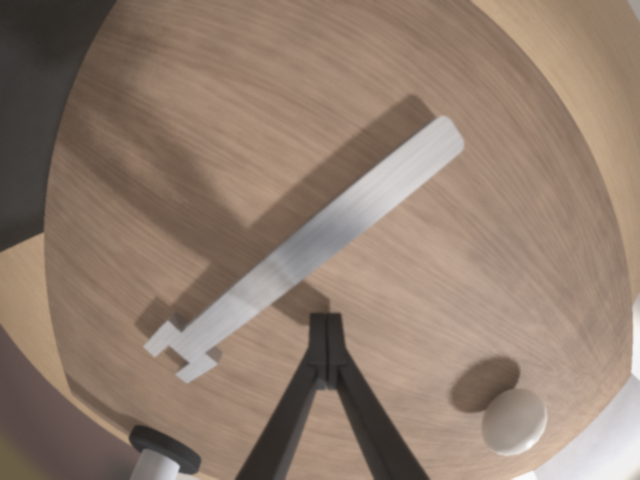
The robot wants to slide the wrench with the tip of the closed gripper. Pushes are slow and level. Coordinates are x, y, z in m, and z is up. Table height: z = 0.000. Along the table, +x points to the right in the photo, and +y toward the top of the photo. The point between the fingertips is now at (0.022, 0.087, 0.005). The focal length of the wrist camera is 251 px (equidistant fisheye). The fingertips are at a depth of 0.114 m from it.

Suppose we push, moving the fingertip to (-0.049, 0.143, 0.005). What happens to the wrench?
It slides, and turns counterclockwise by about 40° (seen from above).

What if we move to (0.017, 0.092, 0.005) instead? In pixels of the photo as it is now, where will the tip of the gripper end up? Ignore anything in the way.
(313, 317)
